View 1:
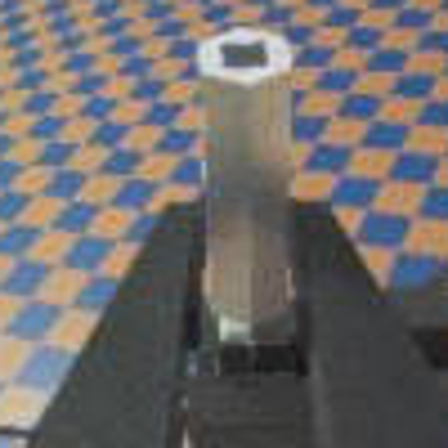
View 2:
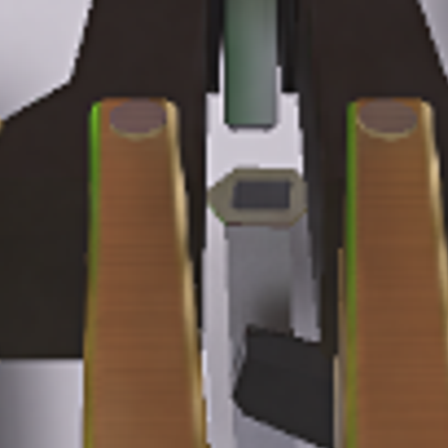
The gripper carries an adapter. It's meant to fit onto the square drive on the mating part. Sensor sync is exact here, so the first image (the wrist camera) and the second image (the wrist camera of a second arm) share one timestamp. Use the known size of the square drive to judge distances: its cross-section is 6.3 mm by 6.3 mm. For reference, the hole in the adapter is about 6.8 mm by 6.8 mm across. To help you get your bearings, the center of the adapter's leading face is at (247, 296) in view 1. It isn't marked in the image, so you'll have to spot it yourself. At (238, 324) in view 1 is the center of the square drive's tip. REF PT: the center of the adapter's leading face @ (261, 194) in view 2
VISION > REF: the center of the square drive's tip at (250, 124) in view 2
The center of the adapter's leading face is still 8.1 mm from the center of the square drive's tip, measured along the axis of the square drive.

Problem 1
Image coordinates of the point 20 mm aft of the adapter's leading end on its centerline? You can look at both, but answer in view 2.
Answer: (266, 344)

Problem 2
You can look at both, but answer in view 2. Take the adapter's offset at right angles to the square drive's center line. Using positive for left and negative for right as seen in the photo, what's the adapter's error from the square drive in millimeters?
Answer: -1.3 mm

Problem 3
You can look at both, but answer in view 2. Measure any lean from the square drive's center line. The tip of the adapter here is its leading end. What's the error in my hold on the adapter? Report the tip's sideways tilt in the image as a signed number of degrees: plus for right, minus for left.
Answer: -2°

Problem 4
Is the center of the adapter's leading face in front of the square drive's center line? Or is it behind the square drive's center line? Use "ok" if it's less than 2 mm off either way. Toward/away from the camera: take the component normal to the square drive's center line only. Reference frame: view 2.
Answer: ok

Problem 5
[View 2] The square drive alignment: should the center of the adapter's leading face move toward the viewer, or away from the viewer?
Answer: Away

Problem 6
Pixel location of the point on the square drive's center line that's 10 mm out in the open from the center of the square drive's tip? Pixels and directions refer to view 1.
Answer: (240, 282)

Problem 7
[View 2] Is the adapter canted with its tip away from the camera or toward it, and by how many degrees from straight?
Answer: Tip toward the camera, 3°

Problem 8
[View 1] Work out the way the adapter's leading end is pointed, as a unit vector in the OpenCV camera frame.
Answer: [0.02, 0.81, 0.58]

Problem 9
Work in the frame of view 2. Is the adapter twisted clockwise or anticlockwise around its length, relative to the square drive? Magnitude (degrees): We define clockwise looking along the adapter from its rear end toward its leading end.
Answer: Anticlockwise, 6°

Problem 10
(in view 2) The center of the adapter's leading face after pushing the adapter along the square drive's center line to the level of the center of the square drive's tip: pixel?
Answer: (261, 129)

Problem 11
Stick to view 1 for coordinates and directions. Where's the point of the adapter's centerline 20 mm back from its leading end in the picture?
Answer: (246, 209)

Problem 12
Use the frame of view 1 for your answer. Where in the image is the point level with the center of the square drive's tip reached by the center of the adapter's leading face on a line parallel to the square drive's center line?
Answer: (245, 329)

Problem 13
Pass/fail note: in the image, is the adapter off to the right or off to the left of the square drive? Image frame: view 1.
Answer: Off to the right
